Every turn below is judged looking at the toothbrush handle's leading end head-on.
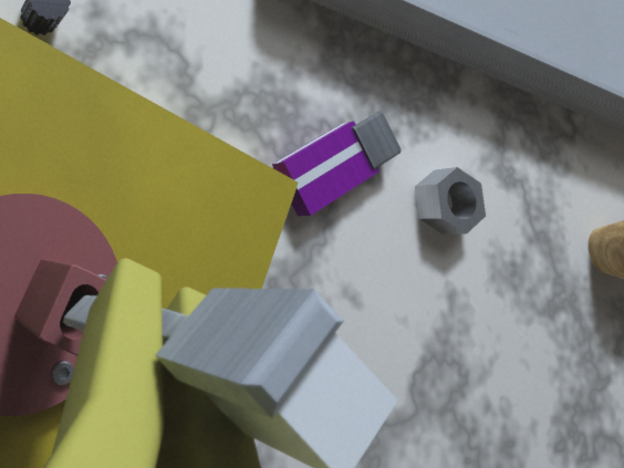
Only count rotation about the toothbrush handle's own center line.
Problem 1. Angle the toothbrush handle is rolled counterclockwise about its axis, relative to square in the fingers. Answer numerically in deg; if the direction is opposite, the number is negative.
22
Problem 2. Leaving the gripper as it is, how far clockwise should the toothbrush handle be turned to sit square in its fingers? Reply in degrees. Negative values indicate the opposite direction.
22
